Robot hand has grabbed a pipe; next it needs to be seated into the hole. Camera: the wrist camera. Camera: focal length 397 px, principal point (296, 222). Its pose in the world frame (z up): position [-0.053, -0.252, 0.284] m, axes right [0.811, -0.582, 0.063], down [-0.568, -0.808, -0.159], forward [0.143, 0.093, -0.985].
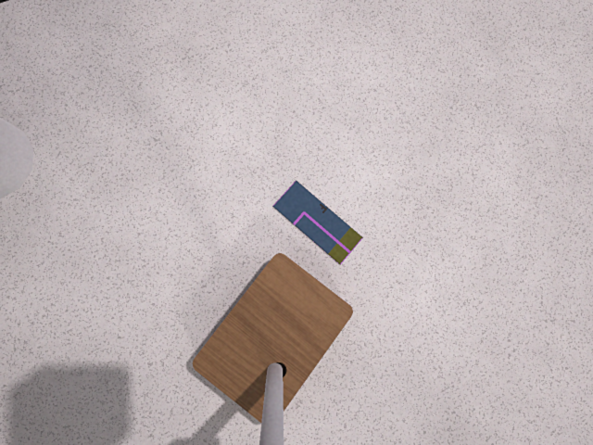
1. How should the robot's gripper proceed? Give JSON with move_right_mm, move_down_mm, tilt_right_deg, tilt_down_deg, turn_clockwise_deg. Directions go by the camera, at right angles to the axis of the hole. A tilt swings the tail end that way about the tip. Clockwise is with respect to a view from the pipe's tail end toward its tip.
{"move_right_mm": 2.2, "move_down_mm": 0.0, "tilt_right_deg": 1, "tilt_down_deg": -6, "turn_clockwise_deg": 0}
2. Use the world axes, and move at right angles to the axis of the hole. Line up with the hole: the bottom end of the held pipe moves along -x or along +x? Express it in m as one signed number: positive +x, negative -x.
0.0018
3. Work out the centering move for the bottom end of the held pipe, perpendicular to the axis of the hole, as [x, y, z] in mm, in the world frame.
[1.8, -1.3, 0.0]
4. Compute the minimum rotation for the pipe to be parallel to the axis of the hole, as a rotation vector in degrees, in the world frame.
[-4, 5, 0]
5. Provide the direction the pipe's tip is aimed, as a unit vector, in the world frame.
[0.08, 0.07, -0.99]
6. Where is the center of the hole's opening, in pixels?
(278, 370)
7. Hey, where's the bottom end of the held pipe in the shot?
(274, 370)
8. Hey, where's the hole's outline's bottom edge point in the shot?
(278, 378)
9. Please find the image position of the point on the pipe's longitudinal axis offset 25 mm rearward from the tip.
(274, 386)
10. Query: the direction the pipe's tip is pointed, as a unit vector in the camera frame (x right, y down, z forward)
[-0.04, 0.05, 1.00]
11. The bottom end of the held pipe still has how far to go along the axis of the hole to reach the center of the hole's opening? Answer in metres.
Hard to tell when looking along the axis: about 0.0000 to 0.0200 m. A look from the side would help.
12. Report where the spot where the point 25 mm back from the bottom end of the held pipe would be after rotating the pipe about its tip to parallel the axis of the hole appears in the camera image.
(275, 381)
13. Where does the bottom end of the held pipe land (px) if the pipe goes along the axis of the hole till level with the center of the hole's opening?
(274, 370)
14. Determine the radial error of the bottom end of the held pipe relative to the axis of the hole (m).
0.0022
